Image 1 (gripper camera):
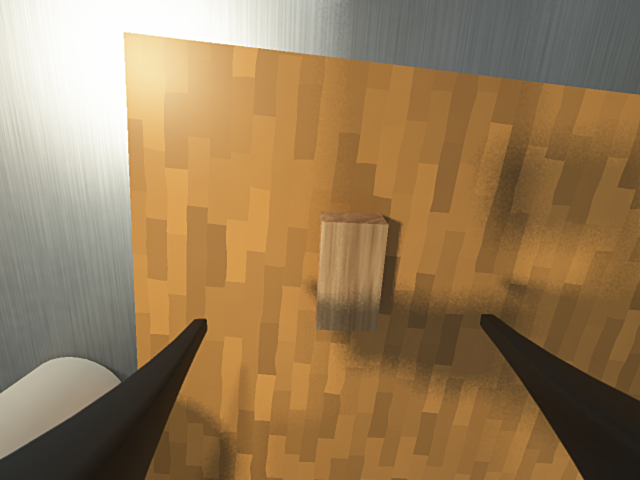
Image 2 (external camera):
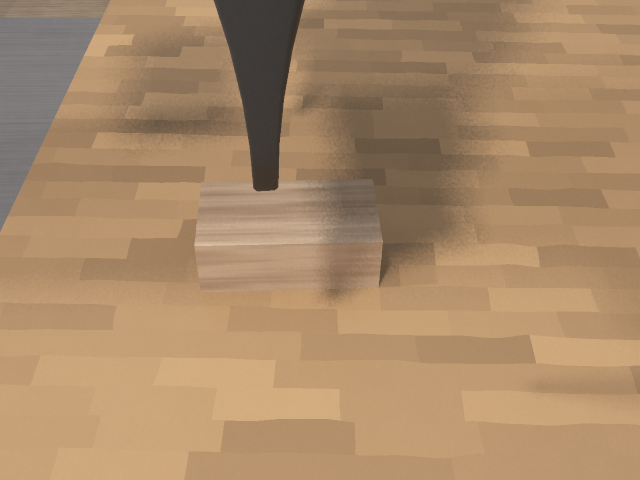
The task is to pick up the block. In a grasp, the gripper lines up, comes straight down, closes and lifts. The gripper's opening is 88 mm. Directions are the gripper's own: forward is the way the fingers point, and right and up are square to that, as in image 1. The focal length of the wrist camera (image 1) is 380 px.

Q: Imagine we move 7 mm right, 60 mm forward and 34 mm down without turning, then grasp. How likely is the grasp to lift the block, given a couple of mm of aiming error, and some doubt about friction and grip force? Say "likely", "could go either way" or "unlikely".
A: could go either way

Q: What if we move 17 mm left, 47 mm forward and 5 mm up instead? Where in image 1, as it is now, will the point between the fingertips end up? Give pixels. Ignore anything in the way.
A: (297, 257)

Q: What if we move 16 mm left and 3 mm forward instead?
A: (293, 317)
